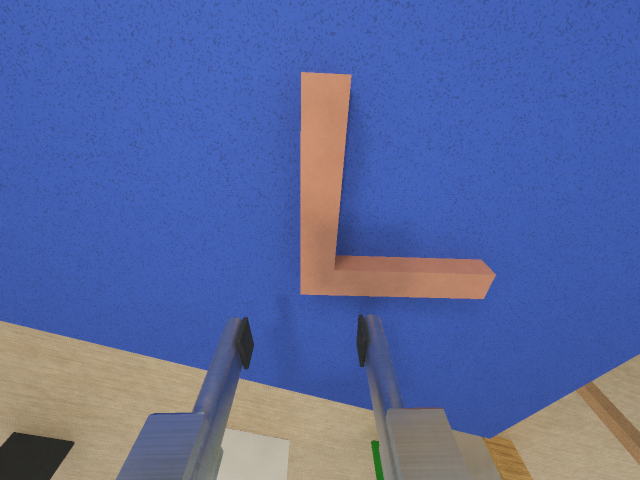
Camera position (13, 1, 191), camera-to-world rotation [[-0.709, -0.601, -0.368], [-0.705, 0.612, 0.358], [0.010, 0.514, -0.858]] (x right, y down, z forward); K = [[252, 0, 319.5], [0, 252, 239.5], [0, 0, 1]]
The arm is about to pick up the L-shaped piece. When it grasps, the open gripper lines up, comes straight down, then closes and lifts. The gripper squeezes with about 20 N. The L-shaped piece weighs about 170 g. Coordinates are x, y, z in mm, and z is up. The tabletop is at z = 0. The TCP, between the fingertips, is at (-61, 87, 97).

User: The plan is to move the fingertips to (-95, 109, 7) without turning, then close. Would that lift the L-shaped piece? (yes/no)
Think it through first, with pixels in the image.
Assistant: Open fingertips: (287, 280) and (349, 279)
Their height above the table: 7 mm
Way in: a finger hits the L-shaped piece at (351, 295).
Answer: no

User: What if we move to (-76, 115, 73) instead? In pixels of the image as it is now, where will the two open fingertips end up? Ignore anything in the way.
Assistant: (250, 332) and (334, 330)

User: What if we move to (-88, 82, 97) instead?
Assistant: (292, 348) and (392, 346)
